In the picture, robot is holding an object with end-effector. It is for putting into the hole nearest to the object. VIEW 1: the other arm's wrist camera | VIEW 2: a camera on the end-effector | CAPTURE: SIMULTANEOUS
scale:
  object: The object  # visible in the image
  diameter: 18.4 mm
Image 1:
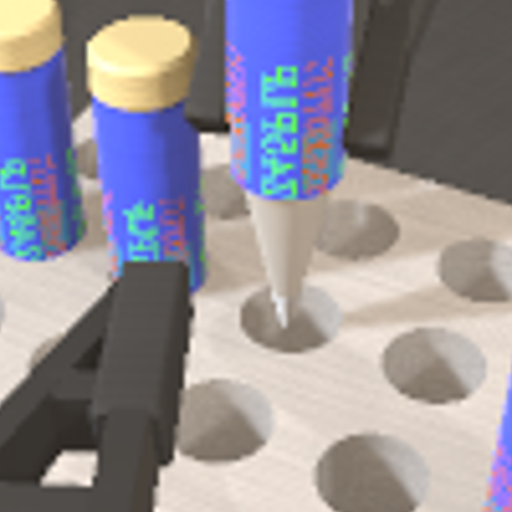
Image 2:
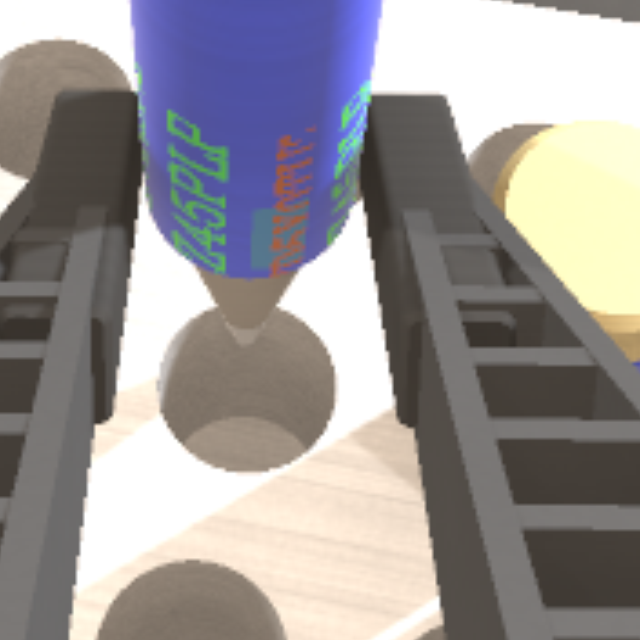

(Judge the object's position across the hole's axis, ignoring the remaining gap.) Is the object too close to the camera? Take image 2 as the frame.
No.

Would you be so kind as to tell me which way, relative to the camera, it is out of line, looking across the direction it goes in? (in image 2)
Away from the camera

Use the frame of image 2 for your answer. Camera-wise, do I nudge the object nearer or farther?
nearer
